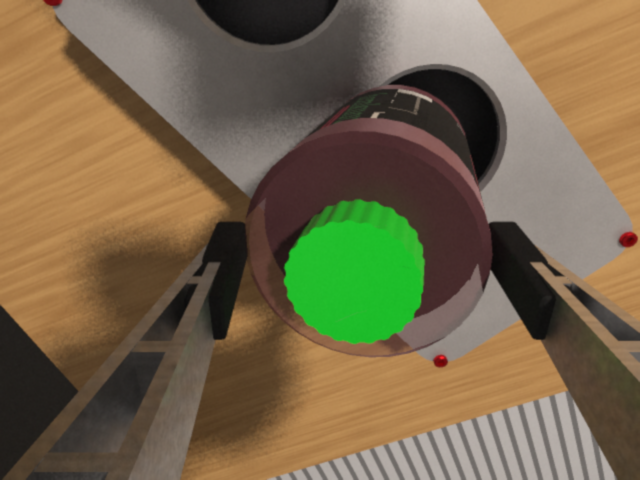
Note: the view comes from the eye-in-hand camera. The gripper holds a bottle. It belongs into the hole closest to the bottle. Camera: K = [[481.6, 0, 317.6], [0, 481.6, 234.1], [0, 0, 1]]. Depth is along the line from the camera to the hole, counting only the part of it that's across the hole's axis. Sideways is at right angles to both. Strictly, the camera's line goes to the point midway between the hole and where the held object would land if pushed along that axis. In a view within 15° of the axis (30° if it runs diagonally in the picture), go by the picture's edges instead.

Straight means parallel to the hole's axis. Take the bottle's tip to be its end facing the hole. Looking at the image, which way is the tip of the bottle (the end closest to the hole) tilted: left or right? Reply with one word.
right
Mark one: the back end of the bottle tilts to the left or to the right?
left
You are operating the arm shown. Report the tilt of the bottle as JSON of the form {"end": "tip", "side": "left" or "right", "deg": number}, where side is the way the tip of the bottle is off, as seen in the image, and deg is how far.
{"end": "tip", "side": "right", "deg": 9}
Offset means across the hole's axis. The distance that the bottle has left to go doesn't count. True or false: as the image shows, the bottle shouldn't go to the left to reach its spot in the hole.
True
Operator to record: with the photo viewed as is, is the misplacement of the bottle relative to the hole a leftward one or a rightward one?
Leftward
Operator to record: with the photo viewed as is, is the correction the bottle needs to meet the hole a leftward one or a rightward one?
Rightward
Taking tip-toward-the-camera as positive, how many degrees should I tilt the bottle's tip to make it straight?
10 degrees
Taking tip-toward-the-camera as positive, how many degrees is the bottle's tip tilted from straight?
-10 degrees
